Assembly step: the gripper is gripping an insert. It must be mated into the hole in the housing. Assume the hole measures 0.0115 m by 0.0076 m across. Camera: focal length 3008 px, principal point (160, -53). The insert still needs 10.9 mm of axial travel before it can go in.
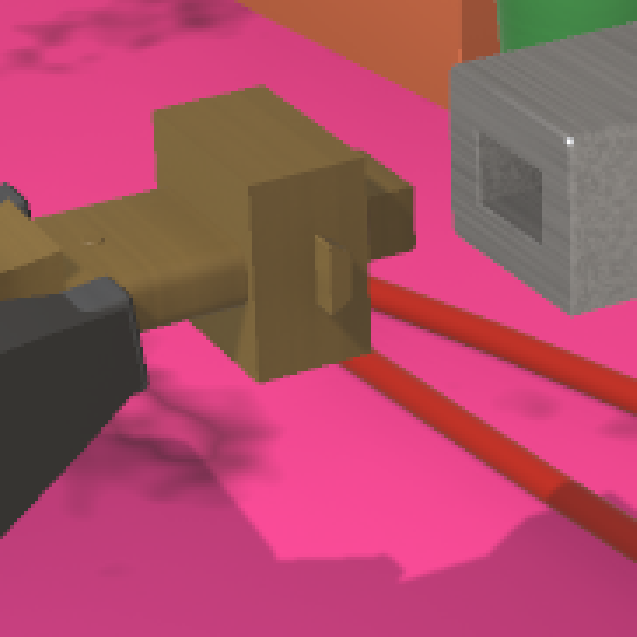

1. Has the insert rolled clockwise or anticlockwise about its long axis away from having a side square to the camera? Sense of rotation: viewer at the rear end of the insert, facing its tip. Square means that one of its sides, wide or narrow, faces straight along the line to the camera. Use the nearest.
Clockwise
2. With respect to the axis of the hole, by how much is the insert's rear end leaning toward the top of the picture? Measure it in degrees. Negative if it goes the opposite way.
0
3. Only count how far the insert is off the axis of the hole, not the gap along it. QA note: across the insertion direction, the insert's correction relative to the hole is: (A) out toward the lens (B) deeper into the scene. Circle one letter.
A
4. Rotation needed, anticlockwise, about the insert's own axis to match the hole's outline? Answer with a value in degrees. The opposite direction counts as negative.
0
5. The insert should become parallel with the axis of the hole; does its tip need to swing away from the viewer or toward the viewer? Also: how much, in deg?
0°
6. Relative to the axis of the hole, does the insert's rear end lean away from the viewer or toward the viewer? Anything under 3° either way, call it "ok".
ok
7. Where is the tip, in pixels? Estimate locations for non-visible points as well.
(389, 197)
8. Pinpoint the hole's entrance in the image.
(508, 188)
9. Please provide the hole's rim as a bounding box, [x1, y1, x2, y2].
[476, 131, 541, 246]
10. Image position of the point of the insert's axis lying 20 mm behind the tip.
(200, 245)
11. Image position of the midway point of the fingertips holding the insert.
(77, 280)
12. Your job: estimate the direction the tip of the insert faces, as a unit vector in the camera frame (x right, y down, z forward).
[0.90, -0.19, 0.38]
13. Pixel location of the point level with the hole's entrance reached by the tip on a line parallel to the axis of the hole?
(487, 172)
